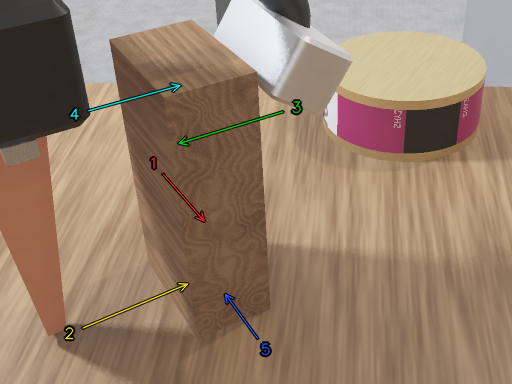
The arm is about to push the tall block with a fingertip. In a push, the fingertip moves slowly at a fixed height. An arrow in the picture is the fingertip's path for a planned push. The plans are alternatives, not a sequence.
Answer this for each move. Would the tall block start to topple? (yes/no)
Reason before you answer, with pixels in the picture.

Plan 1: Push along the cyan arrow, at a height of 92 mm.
Center of mass: [194, 181]
Path: [87, 110] to [179, 85]
The push is 92 mm up, and the edge of the base is 16 mm past the center of mass.
Tipping takes table friction over about 0.2, and most tables have more.
Answer: yes

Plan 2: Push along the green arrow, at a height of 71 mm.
Center of mass: [194, 181]
Path: [282, 111] to [179, 143]
The push is 71 mm up, and the edge of the base is 16 mm past the center of mass.
Tipping takes table friction over about 0.2, and most tables have more.
Answer: yes
